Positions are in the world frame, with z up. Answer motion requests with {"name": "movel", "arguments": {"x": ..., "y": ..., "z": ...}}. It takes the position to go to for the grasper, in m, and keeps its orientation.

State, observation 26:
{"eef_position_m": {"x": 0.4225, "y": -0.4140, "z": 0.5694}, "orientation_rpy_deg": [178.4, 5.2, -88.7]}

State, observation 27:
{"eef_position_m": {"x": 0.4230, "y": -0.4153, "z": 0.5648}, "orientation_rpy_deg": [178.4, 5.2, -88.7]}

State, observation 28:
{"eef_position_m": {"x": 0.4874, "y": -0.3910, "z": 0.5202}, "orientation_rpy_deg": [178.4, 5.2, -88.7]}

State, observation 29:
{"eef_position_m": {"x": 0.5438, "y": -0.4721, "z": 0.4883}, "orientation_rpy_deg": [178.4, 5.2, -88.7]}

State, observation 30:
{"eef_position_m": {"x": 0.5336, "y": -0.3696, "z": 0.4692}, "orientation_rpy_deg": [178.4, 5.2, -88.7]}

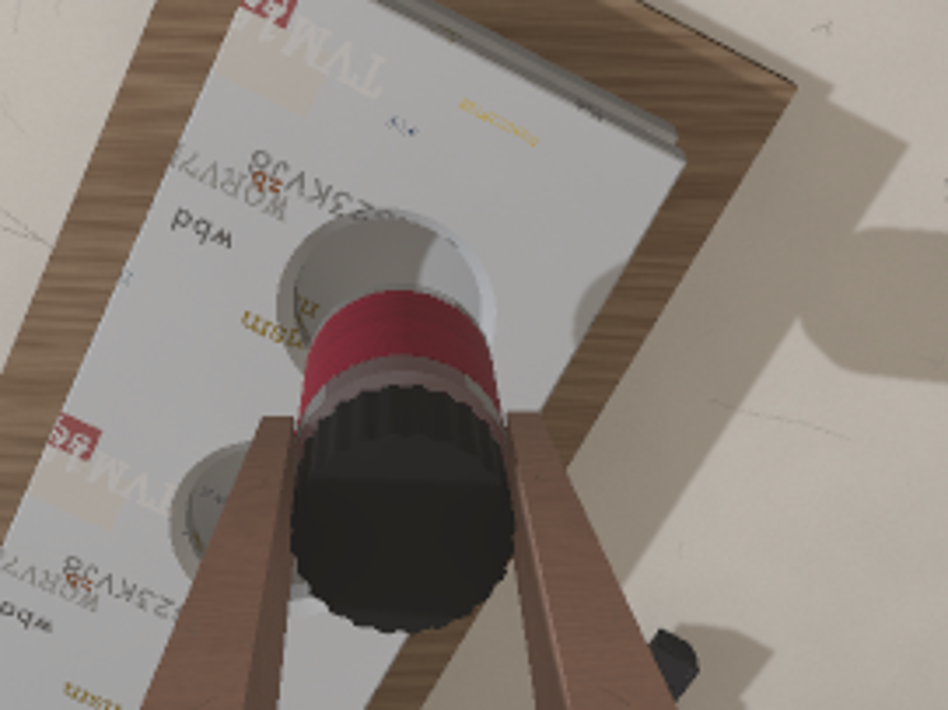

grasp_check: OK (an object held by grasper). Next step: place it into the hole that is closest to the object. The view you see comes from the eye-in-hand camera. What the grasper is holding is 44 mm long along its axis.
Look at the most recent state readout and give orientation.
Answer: [178.4, 5.2, -88.7]
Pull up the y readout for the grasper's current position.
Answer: -0.3696 m
